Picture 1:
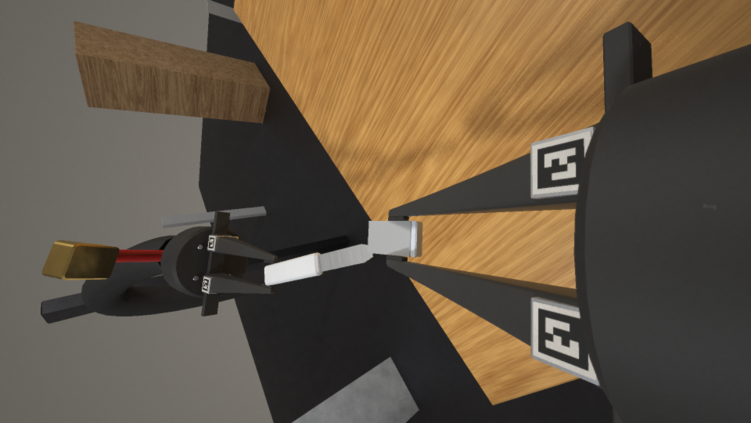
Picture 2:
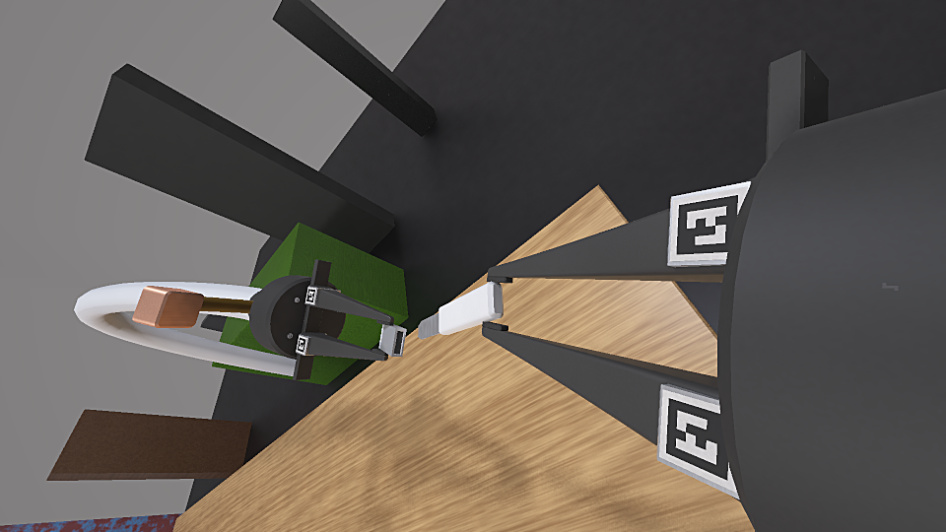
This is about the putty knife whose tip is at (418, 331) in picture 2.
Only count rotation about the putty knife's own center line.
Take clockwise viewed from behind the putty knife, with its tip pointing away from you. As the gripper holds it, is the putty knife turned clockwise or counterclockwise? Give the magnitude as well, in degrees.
Counterclockwise, 1°

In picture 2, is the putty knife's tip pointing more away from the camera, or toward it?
Away
